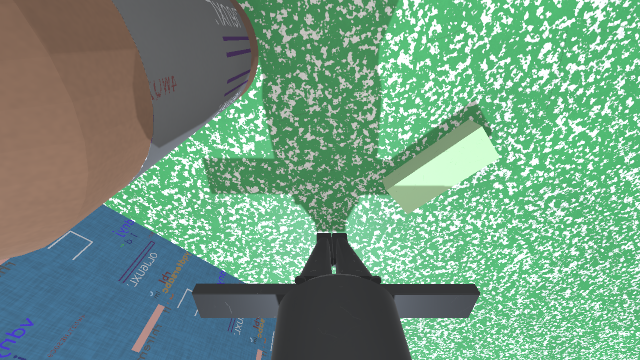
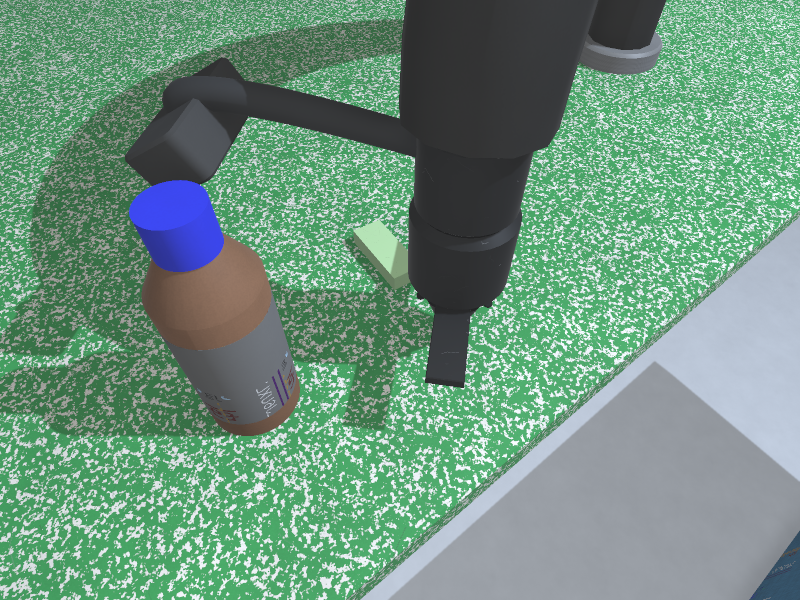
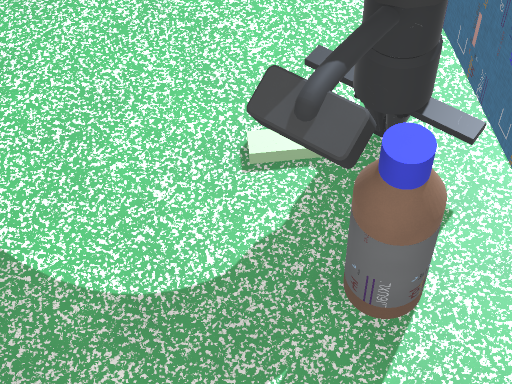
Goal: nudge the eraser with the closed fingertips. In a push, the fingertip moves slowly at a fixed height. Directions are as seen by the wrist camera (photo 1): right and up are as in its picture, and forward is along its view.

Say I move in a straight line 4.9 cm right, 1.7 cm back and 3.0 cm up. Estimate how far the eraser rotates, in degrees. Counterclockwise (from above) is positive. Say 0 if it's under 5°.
16

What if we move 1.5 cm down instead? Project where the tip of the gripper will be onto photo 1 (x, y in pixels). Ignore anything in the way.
(331, 260)

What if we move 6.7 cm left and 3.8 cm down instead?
(227, 296)

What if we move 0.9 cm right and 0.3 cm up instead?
(345, 232)

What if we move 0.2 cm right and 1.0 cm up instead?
(335, 221)
